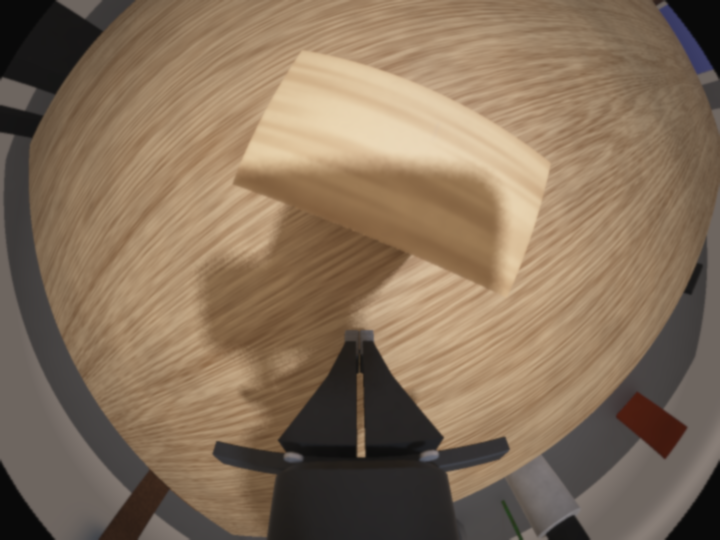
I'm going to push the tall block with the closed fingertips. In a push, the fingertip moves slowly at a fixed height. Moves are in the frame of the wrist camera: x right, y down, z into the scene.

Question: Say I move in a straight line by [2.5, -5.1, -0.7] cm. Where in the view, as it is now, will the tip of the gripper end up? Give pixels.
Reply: [419, 222]

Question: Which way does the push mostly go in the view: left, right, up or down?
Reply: up

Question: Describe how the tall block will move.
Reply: It slides, and turns counterclockwise by about 35° (seen from above).

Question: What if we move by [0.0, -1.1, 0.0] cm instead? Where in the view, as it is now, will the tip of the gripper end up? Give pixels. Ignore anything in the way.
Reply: [359, 316]
